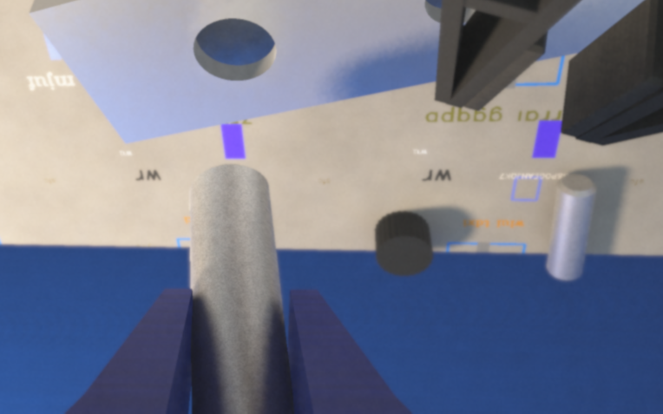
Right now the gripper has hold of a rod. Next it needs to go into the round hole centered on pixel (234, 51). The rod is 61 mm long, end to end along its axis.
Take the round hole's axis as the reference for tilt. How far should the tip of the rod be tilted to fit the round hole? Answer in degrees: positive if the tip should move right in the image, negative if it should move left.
+6°
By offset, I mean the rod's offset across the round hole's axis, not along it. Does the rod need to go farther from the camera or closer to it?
Closer to the camera, by 21.2 mm.
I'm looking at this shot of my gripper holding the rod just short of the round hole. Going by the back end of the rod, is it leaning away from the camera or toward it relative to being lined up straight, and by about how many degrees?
Toward the camera, 3°
